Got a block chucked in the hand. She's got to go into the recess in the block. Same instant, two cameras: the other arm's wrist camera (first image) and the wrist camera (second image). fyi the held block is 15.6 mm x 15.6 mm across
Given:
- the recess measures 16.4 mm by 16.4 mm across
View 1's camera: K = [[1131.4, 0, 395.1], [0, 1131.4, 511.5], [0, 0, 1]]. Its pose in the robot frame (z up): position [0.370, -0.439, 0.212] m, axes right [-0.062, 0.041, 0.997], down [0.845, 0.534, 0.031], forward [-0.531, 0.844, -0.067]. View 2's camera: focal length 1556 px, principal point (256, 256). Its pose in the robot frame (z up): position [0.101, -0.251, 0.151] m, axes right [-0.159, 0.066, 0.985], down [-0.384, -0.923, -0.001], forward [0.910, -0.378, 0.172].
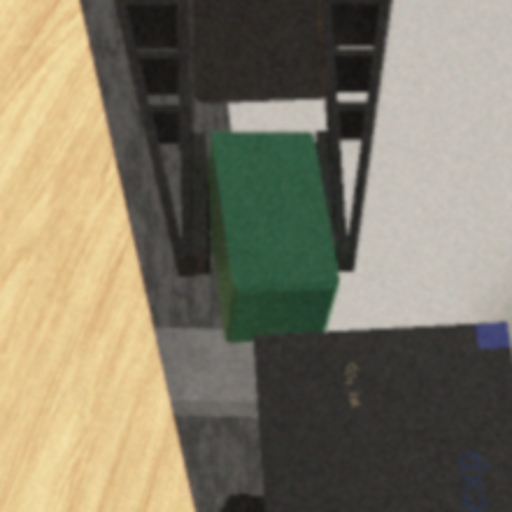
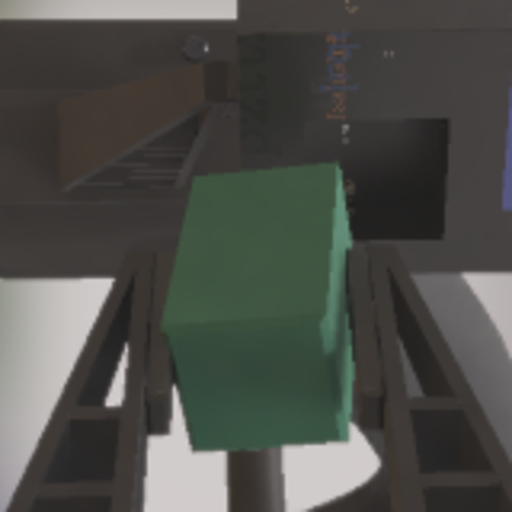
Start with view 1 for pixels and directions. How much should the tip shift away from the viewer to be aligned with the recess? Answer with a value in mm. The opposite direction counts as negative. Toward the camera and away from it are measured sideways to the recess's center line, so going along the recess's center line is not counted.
-0.6
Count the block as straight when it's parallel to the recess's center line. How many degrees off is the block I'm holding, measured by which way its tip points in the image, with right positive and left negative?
4.2°
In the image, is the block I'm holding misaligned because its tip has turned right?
Yes
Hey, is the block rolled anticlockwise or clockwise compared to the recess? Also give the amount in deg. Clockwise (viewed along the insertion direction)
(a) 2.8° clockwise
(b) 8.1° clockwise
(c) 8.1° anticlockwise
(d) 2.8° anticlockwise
c
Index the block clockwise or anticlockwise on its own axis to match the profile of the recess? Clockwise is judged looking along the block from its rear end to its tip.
clockwise
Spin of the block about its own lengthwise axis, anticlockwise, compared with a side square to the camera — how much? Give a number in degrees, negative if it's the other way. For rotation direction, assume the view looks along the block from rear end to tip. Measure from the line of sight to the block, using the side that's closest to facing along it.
+11.3
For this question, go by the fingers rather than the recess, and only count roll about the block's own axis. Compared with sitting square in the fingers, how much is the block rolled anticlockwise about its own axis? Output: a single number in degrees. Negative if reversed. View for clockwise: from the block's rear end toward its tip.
+8.1
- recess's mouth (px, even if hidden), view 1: (363, 374)
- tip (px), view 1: (281, 316)
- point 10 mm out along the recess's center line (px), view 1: (357, 314)
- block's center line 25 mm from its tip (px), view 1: (259, 179)
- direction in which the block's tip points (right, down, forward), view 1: [0.17, 0.92, -0.35]
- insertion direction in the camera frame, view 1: [0.10, 0.93, -0.35]
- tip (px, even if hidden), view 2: (277, 226)
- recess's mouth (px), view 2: (375, 181)
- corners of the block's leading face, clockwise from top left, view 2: (202, 178), (332, 165), (350, 274), (225, 285)
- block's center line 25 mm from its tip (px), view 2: (259, 368)
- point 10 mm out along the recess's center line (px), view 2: (380, 229)
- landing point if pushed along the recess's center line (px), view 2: (277, 174)
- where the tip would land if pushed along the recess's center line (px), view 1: (286, 382)
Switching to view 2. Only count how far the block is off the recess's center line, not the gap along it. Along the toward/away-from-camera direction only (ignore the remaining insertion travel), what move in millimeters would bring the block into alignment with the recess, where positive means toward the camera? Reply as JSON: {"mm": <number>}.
{"mm": -1.7}
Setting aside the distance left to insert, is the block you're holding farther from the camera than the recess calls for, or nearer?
Nearer
